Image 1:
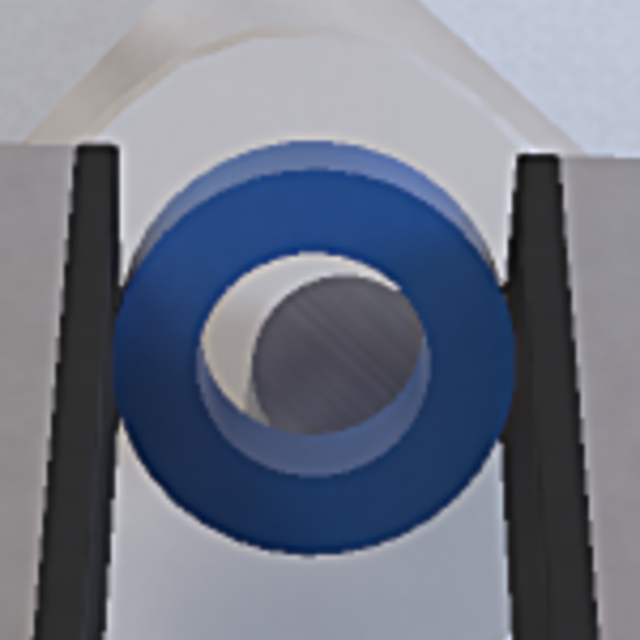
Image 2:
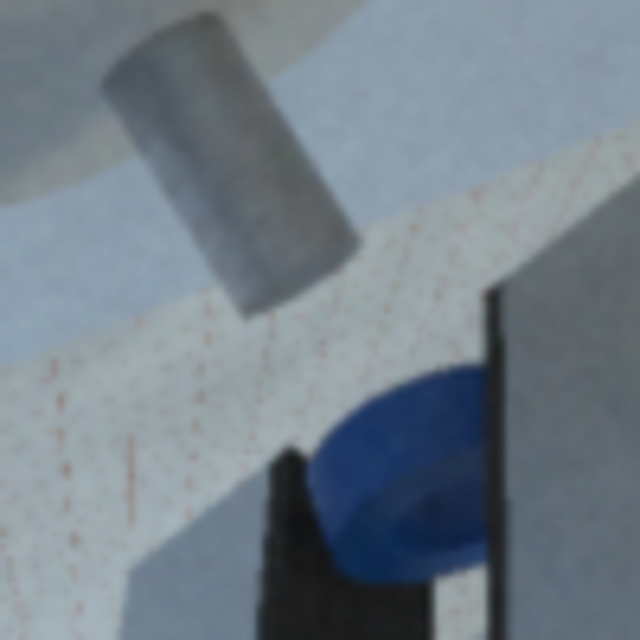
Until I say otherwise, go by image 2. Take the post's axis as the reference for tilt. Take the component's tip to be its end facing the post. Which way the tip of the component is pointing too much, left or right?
It points too much to the right.

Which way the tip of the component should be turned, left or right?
It should be turned to the left.

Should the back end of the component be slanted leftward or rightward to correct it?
It should be slanted rightward.

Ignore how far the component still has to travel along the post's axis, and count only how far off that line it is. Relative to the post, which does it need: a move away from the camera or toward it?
away

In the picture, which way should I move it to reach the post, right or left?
left

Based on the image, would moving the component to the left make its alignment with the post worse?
No

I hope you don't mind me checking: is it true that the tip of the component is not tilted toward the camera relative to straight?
Yes

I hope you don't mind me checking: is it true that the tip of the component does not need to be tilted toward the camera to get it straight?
No

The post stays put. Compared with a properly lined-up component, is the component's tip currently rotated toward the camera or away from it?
The tip is rotated 21° away from the camera.
